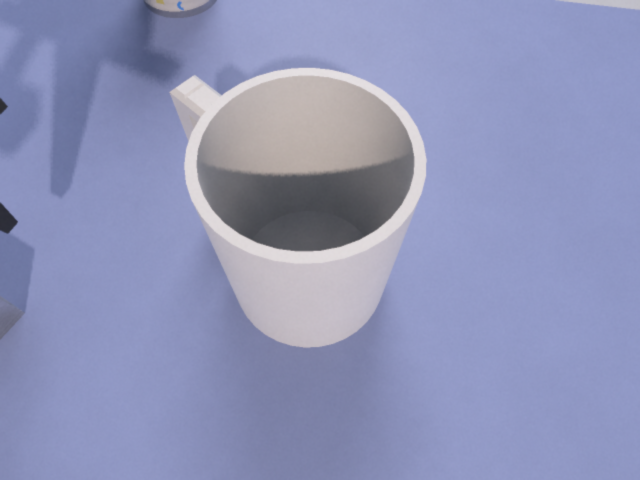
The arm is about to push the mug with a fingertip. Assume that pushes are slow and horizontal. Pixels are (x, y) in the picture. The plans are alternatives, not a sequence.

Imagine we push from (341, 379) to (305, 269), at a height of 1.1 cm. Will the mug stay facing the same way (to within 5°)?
Yes.

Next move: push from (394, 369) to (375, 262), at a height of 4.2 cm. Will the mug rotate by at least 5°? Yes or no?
Yes

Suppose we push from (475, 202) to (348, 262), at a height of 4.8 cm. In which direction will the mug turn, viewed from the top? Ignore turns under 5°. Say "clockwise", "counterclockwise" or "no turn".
clockwise

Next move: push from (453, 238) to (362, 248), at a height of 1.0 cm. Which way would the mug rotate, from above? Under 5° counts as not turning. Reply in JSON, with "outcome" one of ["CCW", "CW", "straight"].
{"outcome": "straight"}

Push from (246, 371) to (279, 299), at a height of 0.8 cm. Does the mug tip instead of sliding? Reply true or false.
false

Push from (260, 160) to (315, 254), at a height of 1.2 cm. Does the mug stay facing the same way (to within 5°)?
No
